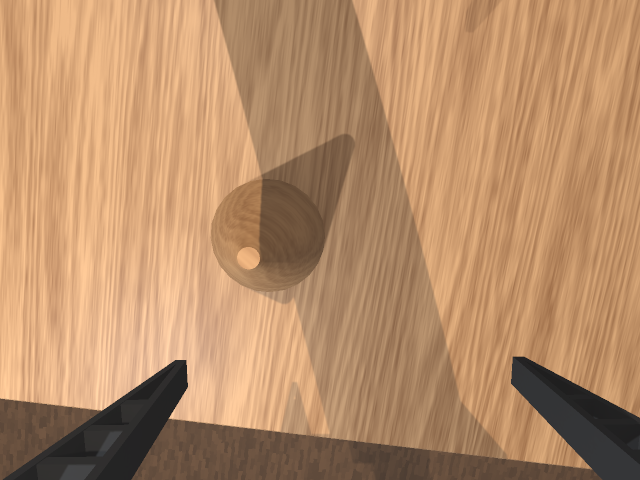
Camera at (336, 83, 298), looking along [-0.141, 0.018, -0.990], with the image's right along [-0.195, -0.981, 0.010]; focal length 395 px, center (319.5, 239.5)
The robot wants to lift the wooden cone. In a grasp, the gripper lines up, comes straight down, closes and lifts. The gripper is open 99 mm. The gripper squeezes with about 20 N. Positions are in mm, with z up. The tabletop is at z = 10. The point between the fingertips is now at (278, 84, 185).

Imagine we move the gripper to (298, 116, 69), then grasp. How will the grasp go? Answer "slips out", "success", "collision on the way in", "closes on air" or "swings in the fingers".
success

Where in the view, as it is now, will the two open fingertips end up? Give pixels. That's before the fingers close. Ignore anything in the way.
(188, 257) and (356, 256)

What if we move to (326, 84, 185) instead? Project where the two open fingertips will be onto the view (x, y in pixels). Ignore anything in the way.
(146, 218) and (490, 216)

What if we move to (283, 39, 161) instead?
(326, 304) and (600, 302)
